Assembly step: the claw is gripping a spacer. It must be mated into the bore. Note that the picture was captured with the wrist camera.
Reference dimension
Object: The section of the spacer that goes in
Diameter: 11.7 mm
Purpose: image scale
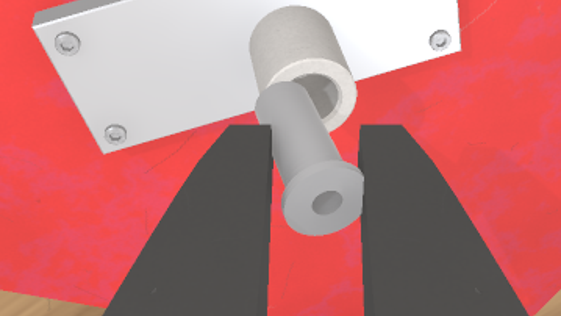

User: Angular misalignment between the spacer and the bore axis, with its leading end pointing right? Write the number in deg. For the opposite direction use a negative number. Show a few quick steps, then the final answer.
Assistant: Leading end at (282, 105)
30 mm back along its center line: (325, 199)
If it were straight, that would be at (308, 202)
The difference has a component of 17.3 px right
At about 5.67 px/mm, that's 17.3 / 5.67 = 3.1 mm
Its back end leans asin(3.1 / 30) = 6° that way, so its leading end points left
So: -6

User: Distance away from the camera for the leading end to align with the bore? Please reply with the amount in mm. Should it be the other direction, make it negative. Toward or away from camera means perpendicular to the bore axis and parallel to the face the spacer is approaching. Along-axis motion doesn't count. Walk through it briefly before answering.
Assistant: Leading end at (282, 105), bore at (310, 101)
Gap along the axis ≈ 0.8 mm
Pushed straight in, it lands at (281, 103)
Its miss has a component of 6.3 px toward the camera
Scale that way ≈ 3.88 px/mm
Offset = 6.3 / 3.88 = 1.6 mm
So: +1.6

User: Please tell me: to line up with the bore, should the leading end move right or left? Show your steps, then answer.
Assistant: Leading end at (282, 105), bore at (310, 101)
Gap along the axis ≈ 0.8 mm
Pushed straight in, it lands at (281, 103)
Its miss has a component of 27.9 px left
Scale that way ≈ 4.77 px/mm
Offset = 27.9 / 4.77 = 5.8 mm
So: right

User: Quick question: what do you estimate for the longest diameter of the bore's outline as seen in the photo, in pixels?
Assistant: 59 px

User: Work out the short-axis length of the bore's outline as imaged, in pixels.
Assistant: 47 px

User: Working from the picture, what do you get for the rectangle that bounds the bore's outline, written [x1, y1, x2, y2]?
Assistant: [281, 76, 339, 125]

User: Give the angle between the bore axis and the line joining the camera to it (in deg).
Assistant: 36°

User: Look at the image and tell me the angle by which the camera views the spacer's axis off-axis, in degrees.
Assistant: 37°

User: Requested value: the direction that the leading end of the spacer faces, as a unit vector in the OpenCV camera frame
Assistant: [-0.29, -0.63, 0.72]

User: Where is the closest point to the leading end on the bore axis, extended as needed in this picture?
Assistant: (311, 103)

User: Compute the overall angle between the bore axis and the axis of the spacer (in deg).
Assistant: 6°
